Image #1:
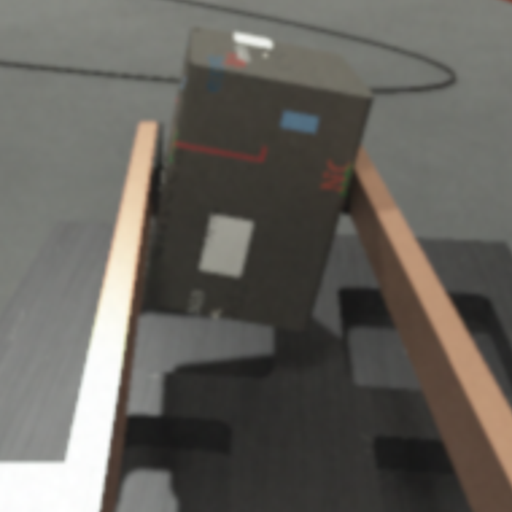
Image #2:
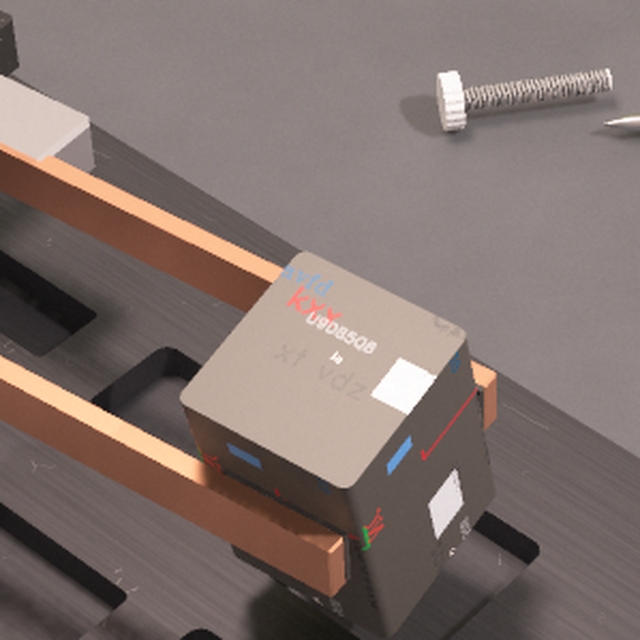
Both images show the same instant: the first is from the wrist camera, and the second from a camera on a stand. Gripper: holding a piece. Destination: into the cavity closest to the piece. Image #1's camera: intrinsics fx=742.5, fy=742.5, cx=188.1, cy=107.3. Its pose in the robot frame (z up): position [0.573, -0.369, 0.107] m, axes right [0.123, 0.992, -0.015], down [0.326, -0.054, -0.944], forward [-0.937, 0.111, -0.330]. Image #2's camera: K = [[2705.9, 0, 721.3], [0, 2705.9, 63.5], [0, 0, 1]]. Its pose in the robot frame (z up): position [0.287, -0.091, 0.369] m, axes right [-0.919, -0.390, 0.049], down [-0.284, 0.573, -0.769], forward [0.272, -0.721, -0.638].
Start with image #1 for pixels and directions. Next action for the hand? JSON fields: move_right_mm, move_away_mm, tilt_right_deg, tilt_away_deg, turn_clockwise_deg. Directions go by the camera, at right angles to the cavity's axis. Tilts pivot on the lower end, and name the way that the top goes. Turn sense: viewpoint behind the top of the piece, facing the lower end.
{"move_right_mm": -6.0, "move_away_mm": 3.1, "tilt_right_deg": -12, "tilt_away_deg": -2, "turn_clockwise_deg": 6}
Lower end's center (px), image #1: [222, 274]
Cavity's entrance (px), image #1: [195, 321]
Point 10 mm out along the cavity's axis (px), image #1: [194, 281]
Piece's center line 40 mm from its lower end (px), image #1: [266, 92]
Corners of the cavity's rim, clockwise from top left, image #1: [133, 274], [275, 282], [272, 379], [99, 367]
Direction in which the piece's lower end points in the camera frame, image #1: [-0.19, 0.93, 0.30]
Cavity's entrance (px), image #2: [404, 559]
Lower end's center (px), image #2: [365, 521]
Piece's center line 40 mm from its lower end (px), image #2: [330, 390]
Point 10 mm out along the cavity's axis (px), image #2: [403, 520]
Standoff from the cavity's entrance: 14 mm
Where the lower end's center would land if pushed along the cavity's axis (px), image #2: [368, 574]
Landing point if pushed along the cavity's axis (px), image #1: [222, 329]
